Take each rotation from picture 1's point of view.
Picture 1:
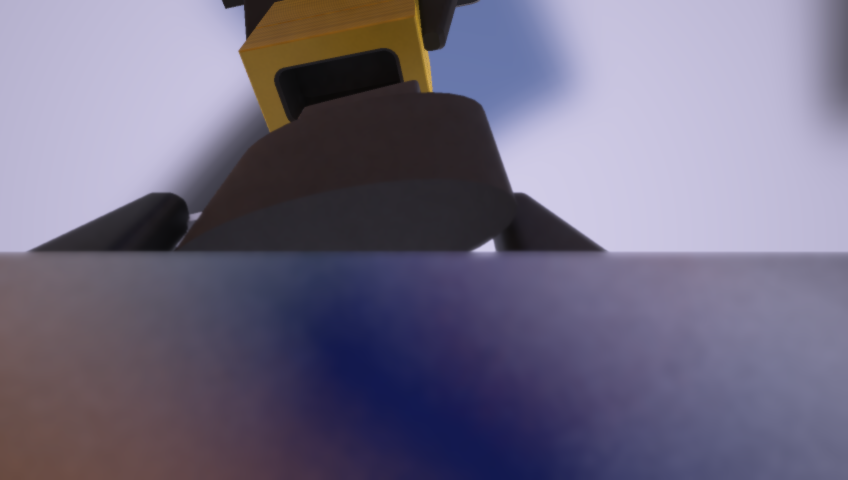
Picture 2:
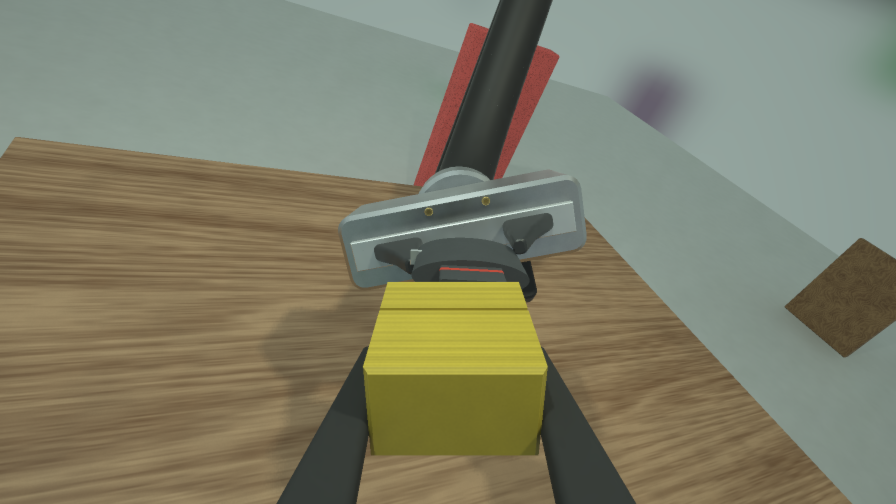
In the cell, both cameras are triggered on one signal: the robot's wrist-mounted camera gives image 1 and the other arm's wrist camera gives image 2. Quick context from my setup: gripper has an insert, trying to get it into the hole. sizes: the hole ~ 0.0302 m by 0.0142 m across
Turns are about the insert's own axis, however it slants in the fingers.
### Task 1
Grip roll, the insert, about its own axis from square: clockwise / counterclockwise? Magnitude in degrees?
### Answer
14° counterclockwise
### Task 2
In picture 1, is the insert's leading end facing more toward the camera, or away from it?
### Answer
away
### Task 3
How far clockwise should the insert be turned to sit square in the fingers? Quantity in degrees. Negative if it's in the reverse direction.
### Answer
14
